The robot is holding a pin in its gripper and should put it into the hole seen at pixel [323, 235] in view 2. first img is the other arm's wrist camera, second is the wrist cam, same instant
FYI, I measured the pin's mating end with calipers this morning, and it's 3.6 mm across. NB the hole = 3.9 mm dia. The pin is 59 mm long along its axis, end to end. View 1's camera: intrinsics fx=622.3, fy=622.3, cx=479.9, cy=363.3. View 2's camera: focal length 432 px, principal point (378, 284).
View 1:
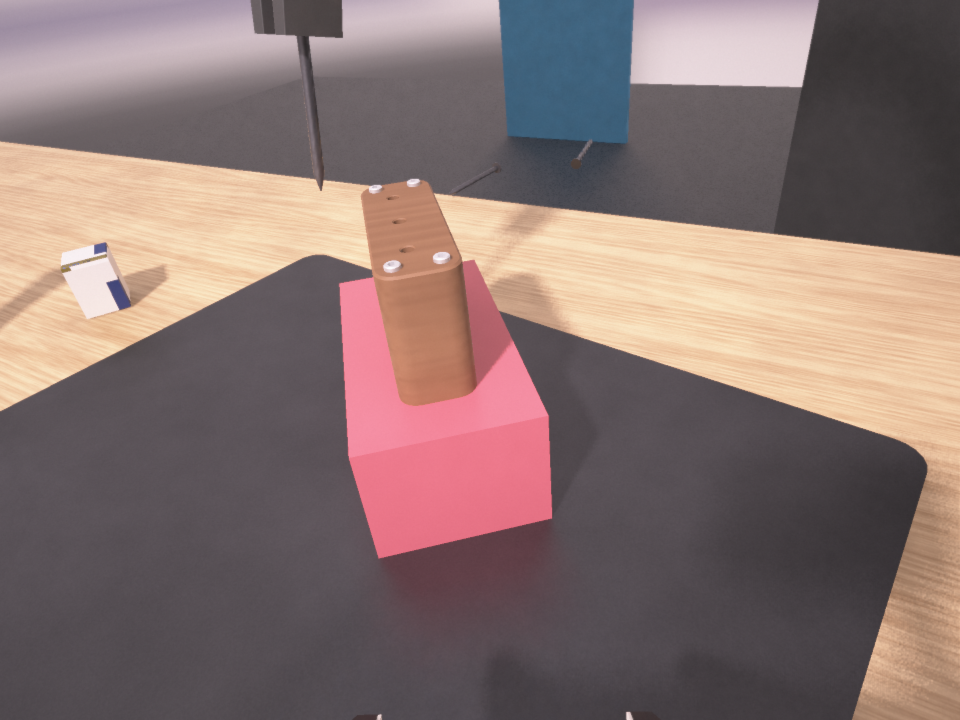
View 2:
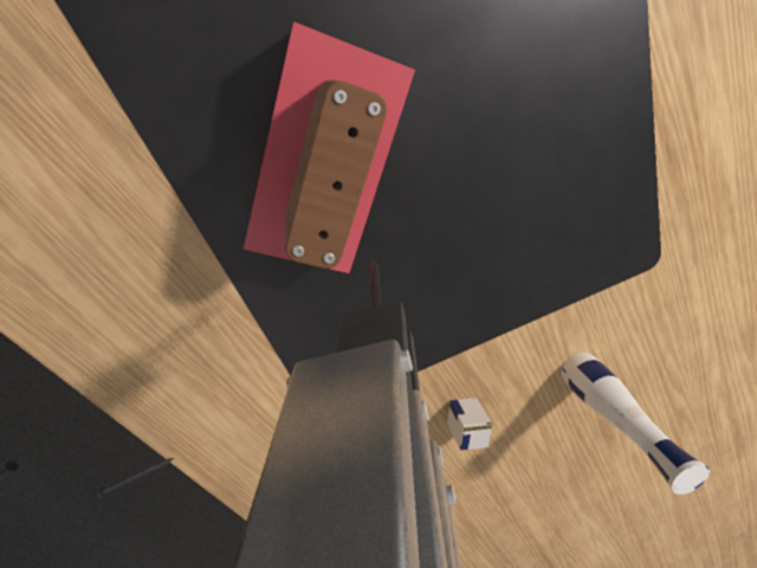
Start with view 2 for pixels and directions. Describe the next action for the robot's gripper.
Tilt the pin's back end 11° to the right and 3° toward the viewer, pivoting on its tip. Shift the pin 16 mm to the left and 16 mm toward the viewer. Then slide it straight in.
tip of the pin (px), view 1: (321, 190)
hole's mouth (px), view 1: (393, 197)
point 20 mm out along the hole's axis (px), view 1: (382, 136)
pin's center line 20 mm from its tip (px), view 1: (313, 126)
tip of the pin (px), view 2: (373, 259)
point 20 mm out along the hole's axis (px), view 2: (327, 252)
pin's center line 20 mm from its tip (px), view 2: (375, 284)
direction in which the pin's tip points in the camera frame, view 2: [-0.04, -0.53, 0.85]
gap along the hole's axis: 5 mm
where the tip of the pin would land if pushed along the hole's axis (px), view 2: (371, 255)
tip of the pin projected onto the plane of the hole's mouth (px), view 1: (324, 204)
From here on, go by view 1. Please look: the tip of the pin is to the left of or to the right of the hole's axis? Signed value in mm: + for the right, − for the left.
-23
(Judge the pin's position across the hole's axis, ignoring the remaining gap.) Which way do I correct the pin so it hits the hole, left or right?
right
